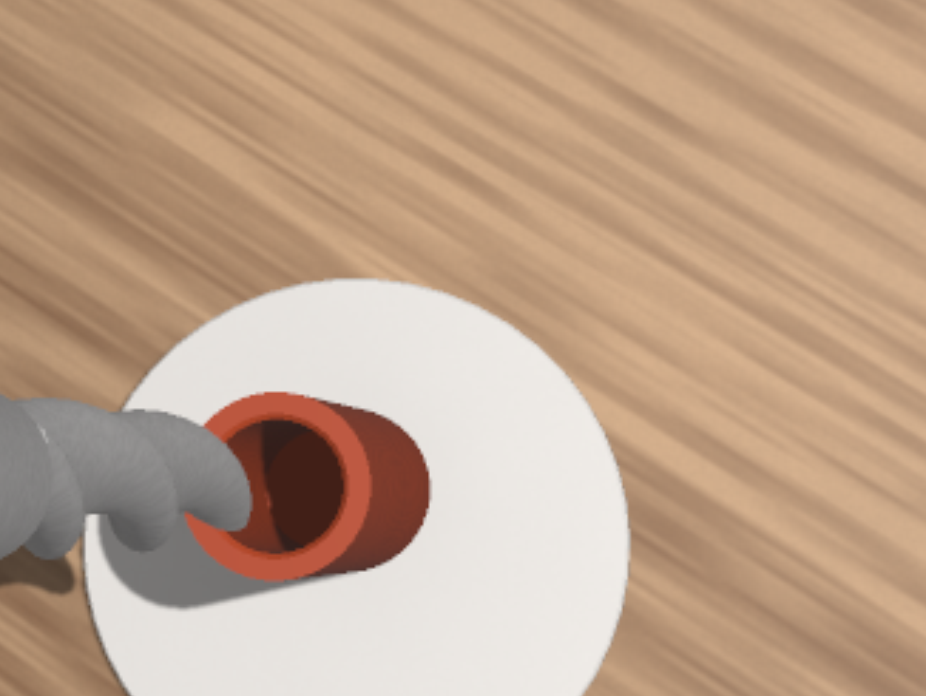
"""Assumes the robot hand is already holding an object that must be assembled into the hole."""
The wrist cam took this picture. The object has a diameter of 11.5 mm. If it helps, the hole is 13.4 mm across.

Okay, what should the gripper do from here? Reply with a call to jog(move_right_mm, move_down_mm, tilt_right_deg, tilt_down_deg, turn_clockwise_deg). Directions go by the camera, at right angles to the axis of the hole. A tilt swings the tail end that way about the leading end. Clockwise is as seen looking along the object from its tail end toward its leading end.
jog(0.0, 0.0, 0, 0, 0)
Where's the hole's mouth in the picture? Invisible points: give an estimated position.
(274, 486)
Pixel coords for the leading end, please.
(197, 482)
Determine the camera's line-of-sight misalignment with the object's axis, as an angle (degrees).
12
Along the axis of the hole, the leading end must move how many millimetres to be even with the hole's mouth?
Unclear from nearly end-on: roughly 22 to 51 mm. A look from the side would help.
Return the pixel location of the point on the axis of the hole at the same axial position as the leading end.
(196, 482)
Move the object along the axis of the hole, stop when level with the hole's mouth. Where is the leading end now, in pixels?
(274, 486)
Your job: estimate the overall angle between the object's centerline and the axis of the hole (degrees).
0
